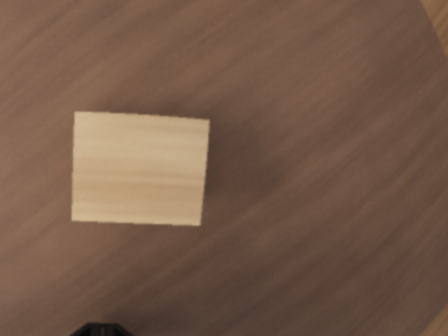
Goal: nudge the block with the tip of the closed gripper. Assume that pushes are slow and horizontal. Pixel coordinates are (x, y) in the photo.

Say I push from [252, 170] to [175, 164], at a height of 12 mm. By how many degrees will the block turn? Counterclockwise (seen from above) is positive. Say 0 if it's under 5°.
0
